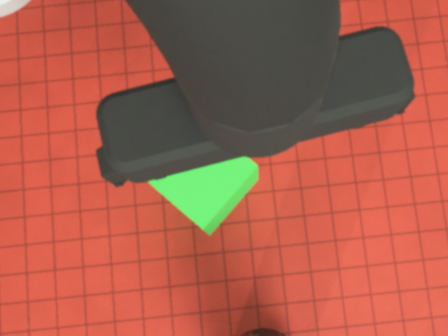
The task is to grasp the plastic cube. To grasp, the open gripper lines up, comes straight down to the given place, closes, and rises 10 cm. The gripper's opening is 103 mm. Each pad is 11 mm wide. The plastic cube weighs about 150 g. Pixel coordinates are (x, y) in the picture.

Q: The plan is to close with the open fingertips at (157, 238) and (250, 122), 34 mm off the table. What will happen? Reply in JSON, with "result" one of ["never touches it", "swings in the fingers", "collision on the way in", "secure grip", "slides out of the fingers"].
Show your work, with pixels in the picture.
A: Way in: clear.
The fingers overlap it by 21 mm from their tips.
Width at the pads: 55 mm
Once gripped, the pads press on it head-on.
Weight: about 150 g
Center of mass: (202, 177), 3 mm horizontally from the middle of where it's gripped
The pads can hold that.
Answer: {"result": "secure grip"}
